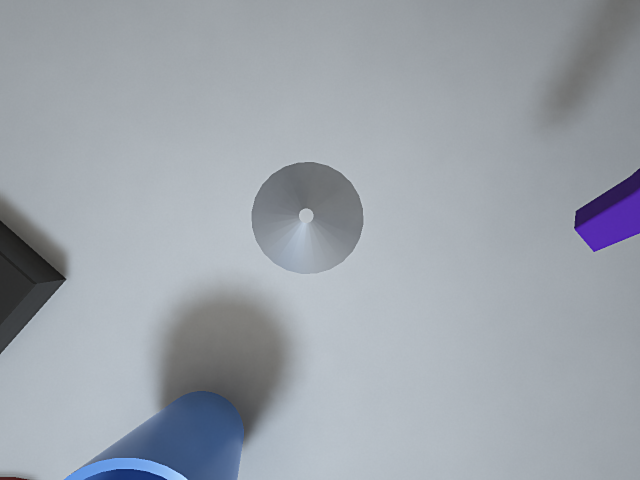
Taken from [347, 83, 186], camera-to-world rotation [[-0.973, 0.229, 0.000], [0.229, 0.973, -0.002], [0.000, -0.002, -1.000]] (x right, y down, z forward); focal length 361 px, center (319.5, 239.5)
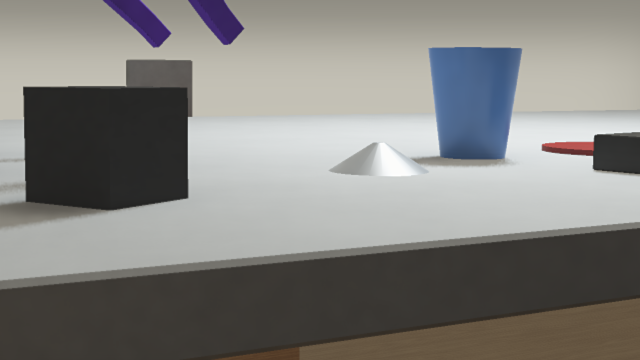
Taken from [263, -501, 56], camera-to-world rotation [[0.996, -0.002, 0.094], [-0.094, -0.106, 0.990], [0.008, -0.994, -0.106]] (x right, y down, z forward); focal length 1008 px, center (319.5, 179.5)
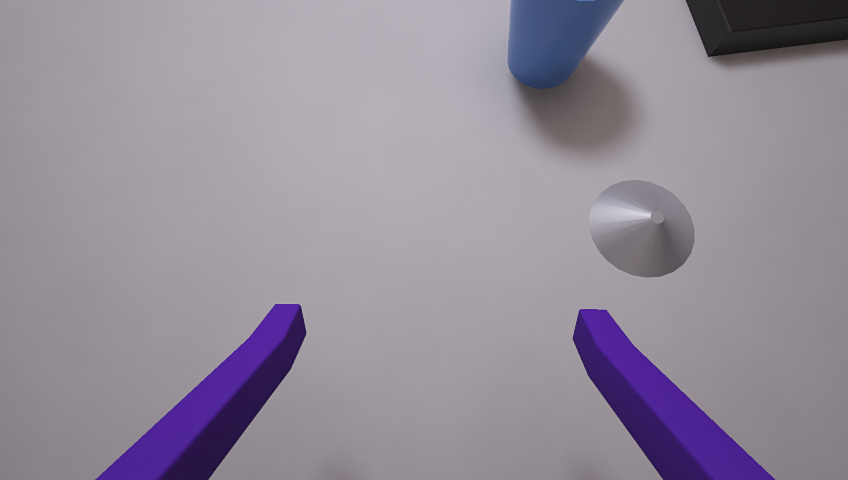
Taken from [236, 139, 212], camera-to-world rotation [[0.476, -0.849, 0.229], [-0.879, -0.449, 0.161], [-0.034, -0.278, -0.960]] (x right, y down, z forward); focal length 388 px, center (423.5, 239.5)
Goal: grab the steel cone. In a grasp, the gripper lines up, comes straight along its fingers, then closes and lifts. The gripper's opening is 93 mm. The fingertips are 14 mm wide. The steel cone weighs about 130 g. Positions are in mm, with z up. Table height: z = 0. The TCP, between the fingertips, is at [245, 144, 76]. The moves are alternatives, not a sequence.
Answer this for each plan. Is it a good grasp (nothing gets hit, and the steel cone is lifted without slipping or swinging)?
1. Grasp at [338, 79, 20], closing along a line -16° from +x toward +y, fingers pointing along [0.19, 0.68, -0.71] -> No.
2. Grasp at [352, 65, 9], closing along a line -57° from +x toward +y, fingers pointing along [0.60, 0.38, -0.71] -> No.
